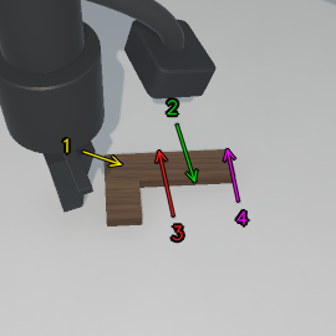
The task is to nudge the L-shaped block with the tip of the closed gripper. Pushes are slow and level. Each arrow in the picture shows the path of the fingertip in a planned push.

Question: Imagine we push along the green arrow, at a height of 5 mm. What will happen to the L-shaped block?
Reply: It slides, and turns clockwise by about 30° (seen from above).
